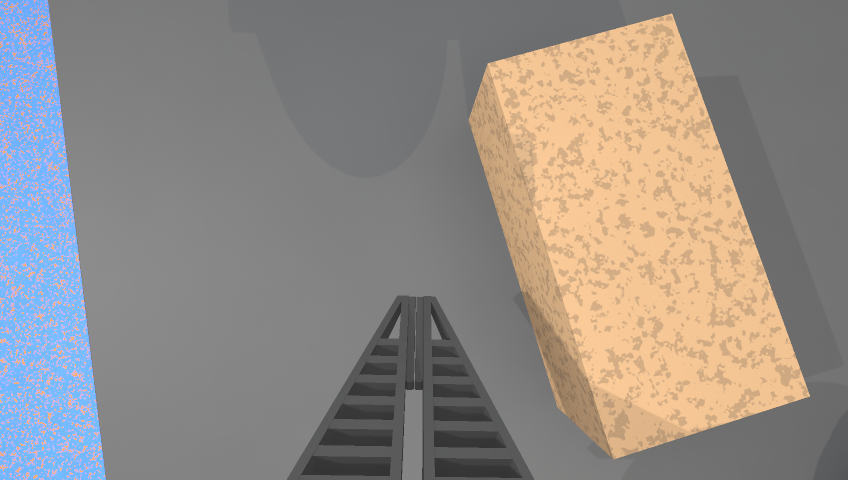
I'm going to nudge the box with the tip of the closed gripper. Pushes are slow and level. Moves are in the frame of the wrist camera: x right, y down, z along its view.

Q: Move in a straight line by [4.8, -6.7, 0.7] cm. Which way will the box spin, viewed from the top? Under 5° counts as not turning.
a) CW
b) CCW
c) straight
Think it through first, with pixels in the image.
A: The push goes from [416, 300] to [555, 102].
In the image, it goes mostly up.
The center of mass is at [608, 232]. Projected to the push's height, it's at [633, 227].
The push's line passes left of the center of mass.
Pushing up, left of the center of mass, turns it clockwise.
Answer: a
